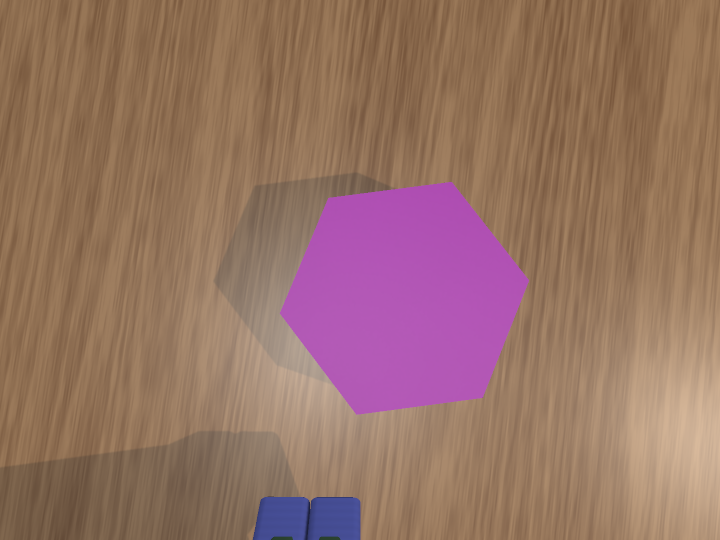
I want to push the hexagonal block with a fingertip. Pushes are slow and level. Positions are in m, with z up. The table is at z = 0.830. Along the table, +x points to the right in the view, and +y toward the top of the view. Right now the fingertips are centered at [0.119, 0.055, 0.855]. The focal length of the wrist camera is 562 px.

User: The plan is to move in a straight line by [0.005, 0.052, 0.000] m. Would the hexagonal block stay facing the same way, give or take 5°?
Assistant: No.
